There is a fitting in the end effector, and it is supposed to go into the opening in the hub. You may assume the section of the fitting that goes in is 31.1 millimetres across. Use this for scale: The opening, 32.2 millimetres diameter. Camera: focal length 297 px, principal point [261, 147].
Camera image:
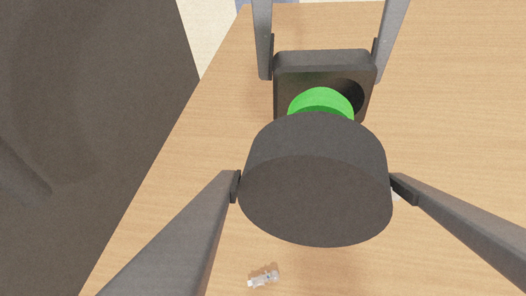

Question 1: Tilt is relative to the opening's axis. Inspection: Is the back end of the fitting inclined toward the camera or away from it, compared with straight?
The back end is inclined 6° toward the camera.
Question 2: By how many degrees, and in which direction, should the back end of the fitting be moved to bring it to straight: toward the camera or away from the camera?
6°, away from the camera
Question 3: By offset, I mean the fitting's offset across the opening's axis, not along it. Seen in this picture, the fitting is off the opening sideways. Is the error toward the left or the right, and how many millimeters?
Toward the left, 7.8 mm
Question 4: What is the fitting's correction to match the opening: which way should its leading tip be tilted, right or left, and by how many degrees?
Left, 10 degrees
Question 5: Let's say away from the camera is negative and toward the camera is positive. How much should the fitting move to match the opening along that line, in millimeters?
-13.5 mm
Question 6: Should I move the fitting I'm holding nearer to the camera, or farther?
I should move it farther.
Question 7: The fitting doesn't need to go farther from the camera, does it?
Yes, it does.
